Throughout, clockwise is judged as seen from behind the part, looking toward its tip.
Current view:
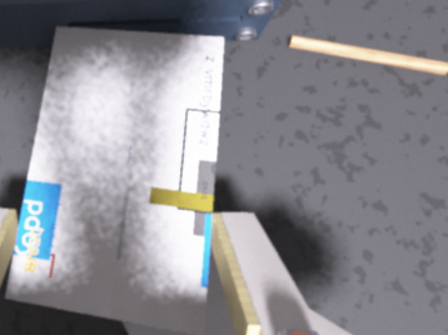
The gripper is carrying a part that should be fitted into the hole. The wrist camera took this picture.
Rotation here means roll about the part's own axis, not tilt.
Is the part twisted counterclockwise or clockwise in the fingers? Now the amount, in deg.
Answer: 2.0 degrees counterclockwise
